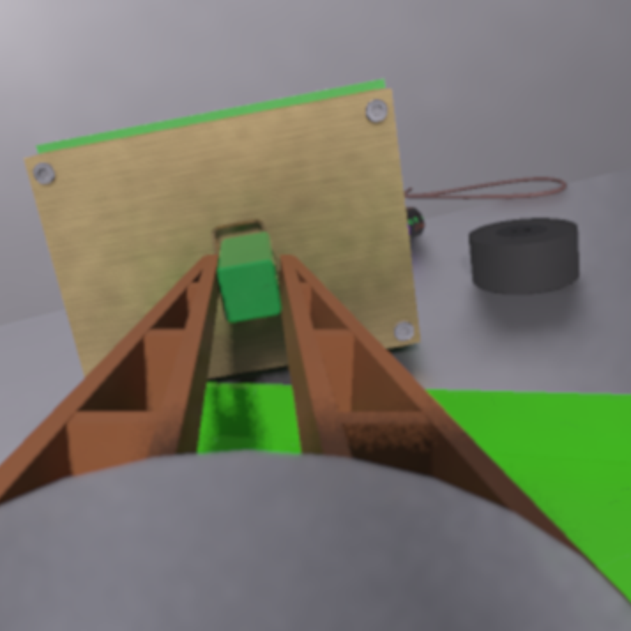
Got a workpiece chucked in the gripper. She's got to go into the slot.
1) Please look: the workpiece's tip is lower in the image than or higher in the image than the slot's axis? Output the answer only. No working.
Higher
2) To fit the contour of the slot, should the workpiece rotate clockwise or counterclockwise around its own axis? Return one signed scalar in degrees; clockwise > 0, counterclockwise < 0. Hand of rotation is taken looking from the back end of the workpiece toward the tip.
0
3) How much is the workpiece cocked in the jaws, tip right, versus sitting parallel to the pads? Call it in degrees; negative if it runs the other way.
0
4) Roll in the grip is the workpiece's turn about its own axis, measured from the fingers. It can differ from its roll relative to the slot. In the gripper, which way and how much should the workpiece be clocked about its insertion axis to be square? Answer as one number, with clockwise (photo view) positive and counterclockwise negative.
10°
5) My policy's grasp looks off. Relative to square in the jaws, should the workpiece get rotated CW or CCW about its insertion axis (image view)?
CW
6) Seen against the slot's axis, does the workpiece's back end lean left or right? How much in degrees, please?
0°
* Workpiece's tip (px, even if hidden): (249, 258)
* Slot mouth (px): (241, 249)
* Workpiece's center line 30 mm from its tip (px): (249, 287)
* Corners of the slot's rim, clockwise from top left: (213, 230), (261, 221), (269, 268), (222, 276)
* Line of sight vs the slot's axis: 13°
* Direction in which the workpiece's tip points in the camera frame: [0.00, -0.28, 0.96]
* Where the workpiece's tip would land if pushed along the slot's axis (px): (249, 246)
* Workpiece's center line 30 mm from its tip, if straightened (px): (249, 288)
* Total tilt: 0°
